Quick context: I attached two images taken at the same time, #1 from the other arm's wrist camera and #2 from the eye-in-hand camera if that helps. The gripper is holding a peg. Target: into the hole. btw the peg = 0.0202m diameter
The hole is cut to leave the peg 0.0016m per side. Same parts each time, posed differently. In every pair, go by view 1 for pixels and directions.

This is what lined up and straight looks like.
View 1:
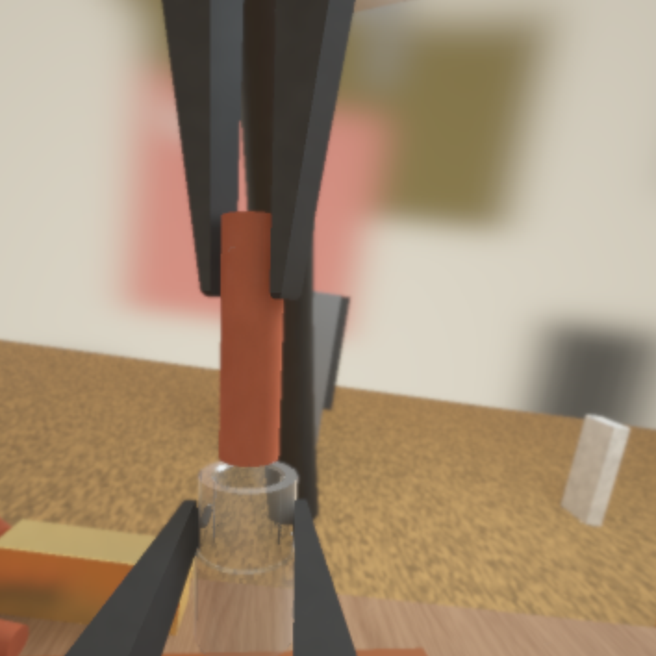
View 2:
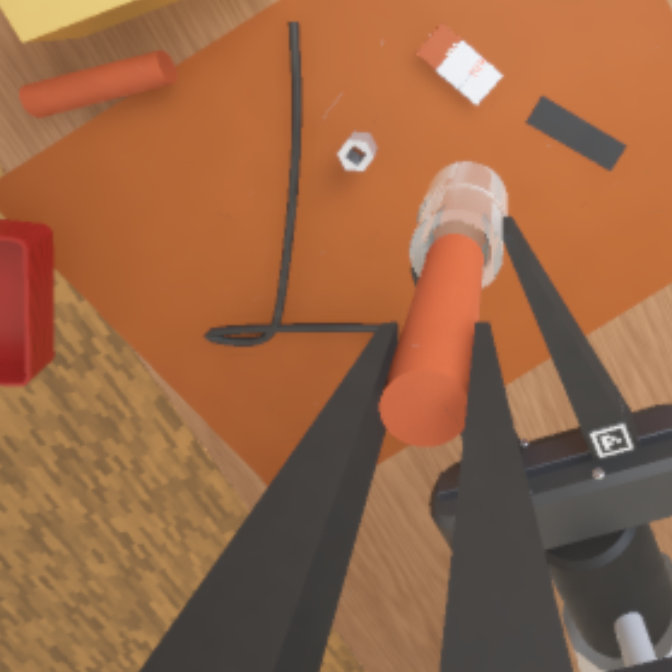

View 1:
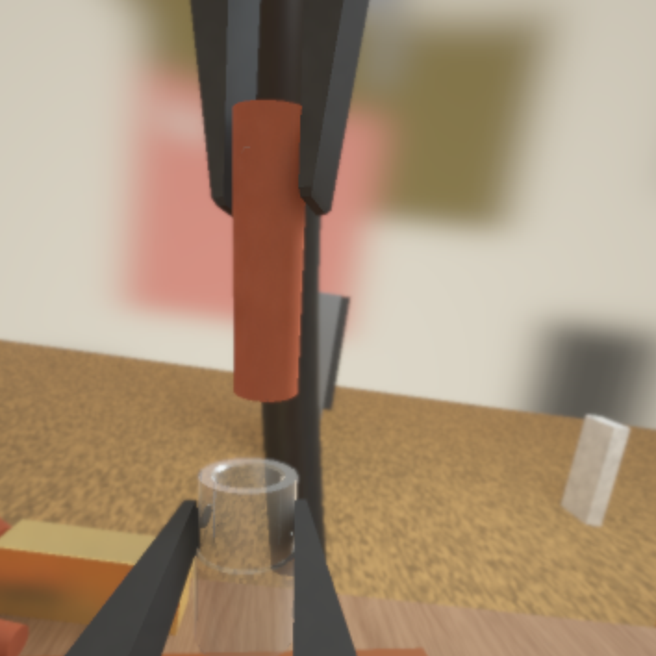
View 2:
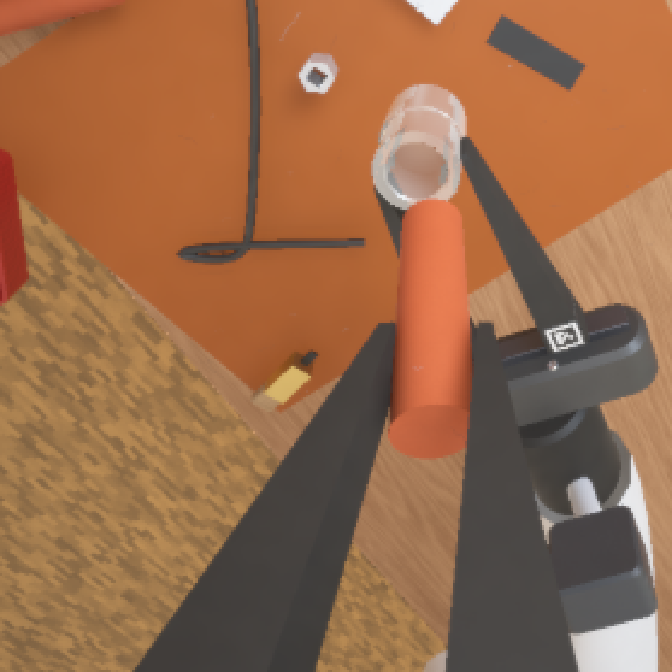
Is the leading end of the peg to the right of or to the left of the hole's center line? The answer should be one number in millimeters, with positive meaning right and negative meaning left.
4.9
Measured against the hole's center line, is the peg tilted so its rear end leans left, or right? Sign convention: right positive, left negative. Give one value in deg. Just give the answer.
-1
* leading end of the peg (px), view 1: (265, 390)

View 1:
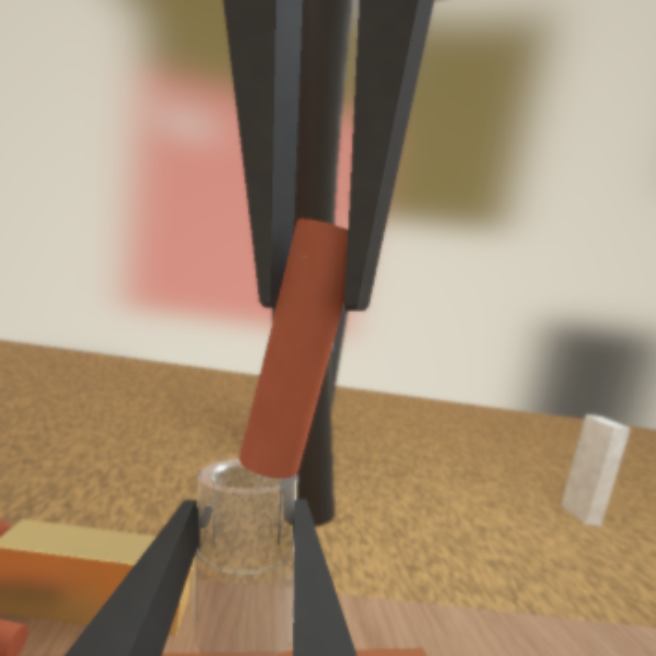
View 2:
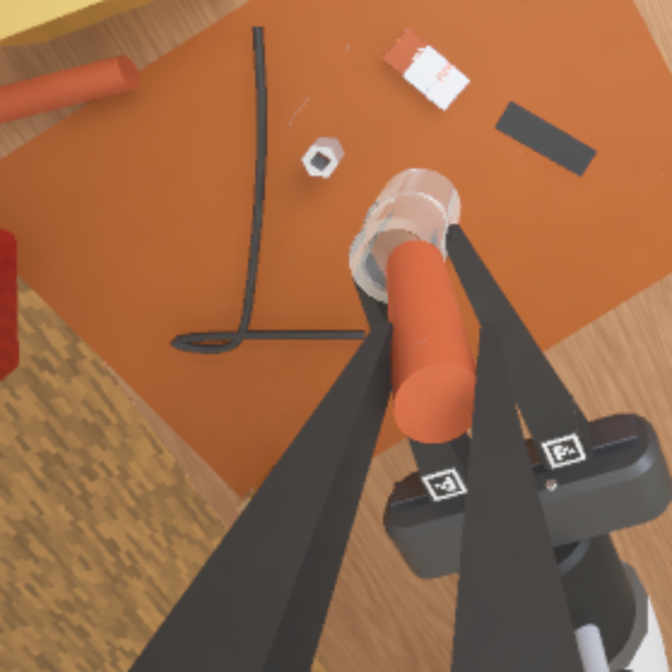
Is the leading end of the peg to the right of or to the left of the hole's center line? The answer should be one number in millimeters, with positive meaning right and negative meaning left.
6.7
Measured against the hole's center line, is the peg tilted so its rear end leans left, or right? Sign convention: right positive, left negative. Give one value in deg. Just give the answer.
12
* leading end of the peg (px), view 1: (268, 464)

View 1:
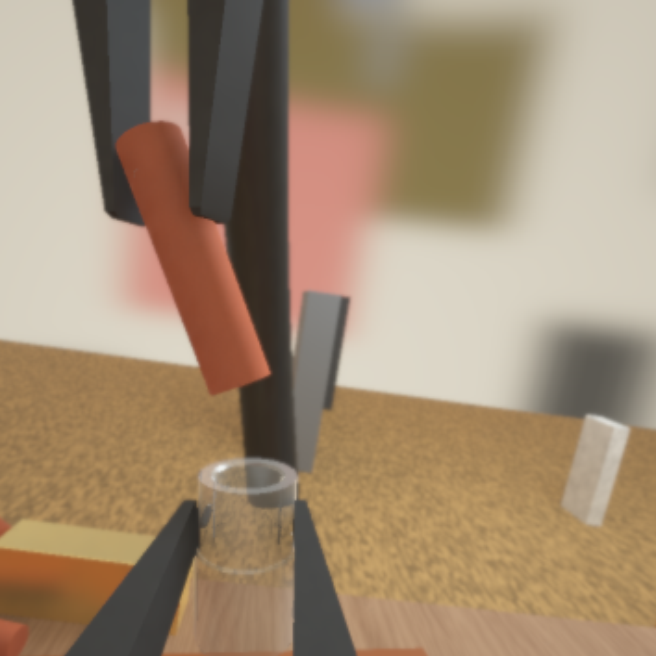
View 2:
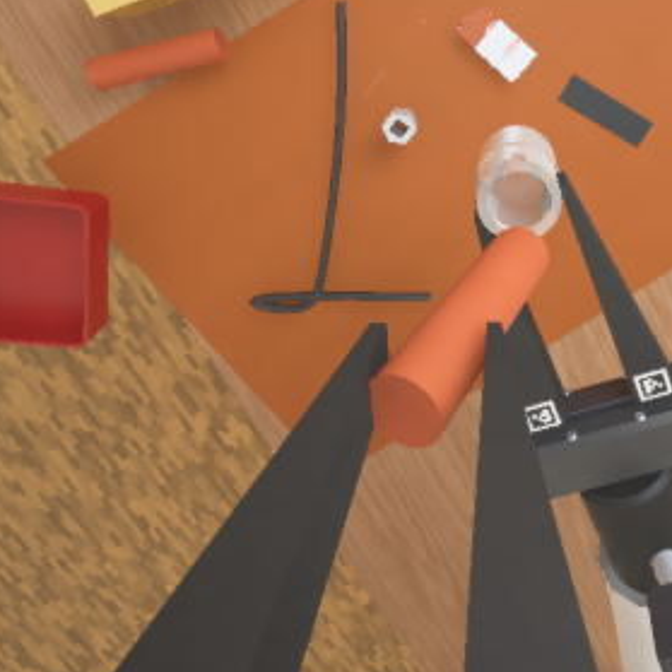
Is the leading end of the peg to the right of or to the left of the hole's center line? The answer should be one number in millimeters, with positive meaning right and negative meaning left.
-3.2
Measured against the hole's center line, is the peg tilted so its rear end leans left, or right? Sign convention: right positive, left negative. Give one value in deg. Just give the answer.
-21
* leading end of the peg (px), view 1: (240, 384)
